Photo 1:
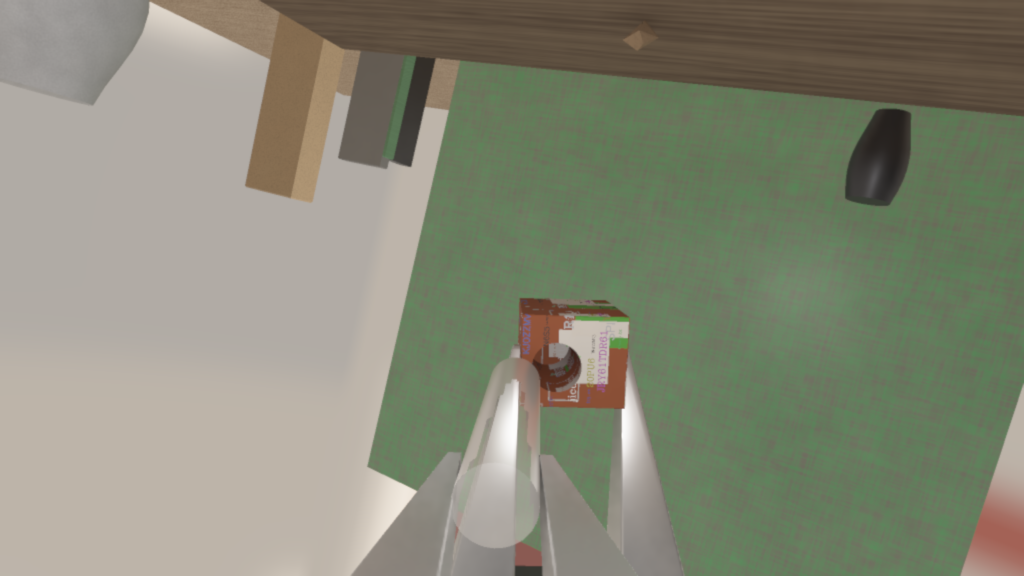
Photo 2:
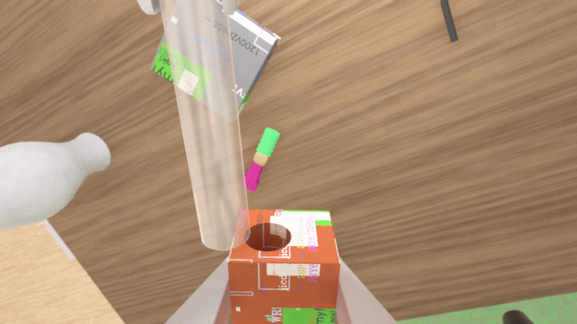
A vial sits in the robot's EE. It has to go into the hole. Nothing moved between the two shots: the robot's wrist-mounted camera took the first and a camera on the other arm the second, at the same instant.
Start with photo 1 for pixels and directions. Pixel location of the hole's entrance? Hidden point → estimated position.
(556, 367)

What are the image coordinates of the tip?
(515, 381)

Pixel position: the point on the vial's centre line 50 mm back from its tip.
(509, 419)

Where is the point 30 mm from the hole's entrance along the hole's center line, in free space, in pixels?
(563, 386)

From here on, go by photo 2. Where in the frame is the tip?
(226, 236)

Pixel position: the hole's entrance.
(267, 236)

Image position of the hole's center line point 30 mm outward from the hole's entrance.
(267, 174)

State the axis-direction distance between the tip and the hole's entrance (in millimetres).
3.4 mm

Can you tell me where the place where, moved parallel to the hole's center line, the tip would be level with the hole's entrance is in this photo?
(226, 243)

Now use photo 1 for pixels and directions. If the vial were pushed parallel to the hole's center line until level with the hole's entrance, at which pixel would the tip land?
(515, 378)

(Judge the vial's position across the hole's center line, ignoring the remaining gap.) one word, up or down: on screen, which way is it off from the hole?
down

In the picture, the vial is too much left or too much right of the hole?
Too much left

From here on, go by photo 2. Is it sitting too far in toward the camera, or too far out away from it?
Too far in toward the camera
